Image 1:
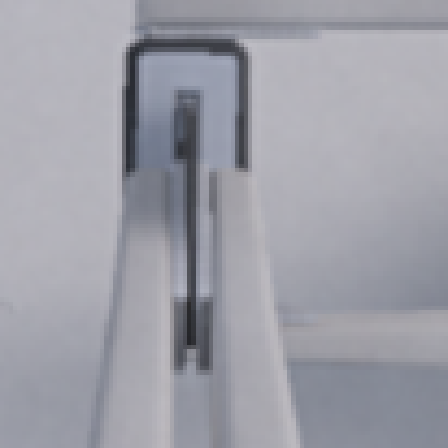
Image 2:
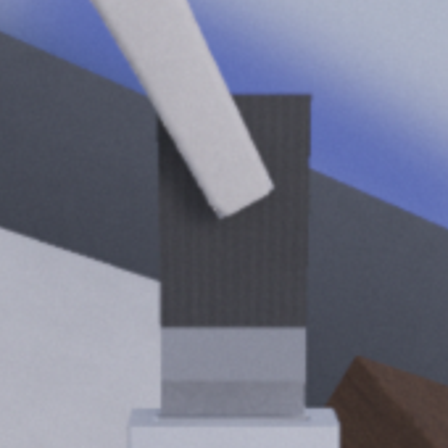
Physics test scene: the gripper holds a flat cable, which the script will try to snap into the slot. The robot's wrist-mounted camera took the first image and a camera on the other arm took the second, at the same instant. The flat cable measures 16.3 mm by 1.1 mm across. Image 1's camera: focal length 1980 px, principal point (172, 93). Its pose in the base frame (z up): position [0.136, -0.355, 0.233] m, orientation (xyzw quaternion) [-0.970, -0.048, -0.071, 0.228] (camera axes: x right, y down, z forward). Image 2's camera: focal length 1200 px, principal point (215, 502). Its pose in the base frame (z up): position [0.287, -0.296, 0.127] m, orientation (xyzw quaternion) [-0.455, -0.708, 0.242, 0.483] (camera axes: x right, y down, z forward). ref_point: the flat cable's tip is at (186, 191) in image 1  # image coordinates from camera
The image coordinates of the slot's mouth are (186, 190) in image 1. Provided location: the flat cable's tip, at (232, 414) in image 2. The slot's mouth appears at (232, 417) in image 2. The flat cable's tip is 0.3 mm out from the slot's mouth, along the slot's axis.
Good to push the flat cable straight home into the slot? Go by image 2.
Yes. It's lined up and straight, so push it straight in.
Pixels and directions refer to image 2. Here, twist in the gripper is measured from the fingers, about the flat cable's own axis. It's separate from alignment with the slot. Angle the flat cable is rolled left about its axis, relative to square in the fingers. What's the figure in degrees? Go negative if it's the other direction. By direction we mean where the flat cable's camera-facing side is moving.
0.0
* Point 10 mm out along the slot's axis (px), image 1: (187, 200)
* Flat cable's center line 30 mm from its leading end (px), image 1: (190, 224)
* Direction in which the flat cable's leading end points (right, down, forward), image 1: [0.00, -0.03, 1.00]
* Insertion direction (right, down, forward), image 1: [0.00, -0.03, 1.00]
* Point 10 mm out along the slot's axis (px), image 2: (233, 330)
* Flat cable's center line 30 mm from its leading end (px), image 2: (234, 141)
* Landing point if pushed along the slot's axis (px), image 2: (232, 417)
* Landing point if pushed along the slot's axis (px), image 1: (186, 190)
